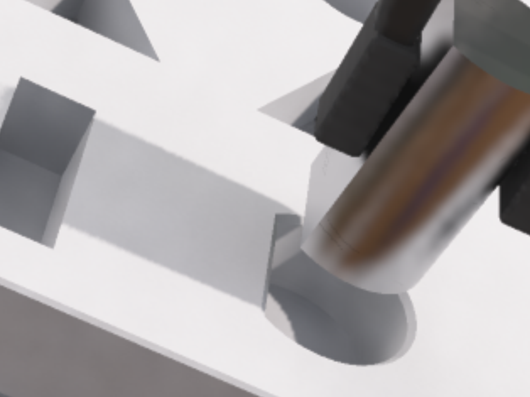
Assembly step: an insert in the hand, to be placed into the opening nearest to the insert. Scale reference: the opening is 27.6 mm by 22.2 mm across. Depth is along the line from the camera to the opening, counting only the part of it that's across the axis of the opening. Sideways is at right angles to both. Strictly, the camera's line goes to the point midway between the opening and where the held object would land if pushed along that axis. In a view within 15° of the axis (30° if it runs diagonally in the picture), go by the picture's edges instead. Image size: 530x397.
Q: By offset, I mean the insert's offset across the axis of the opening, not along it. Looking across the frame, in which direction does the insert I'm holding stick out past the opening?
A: To the left.
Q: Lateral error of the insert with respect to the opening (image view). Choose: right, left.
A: Left
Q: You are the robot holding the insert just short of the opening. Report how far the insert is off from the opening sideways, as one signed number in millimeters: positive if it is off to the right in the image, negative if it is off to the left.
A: -2.1 mm
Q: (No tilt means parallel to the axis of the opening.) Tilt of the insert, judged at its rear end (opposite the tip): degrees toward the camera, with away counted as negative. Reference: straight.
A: -2°
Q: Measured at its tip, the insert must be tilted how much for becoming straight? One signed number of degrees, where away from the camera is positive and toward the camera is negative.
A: +2°
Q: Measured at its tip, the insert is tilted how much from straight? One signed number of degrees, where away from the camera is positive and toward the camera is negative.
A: -2°
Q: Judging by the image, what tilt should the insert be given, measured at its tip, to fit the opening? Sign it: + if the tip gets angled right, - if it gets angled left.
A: 3°
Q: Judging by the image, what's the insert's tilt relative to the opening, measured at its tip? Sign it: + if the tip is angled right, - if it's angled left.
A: -3°
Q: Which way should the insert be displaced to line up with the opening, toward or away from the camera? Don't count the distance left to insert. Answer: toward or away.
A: toward
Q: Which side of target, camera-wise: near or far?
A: Far.
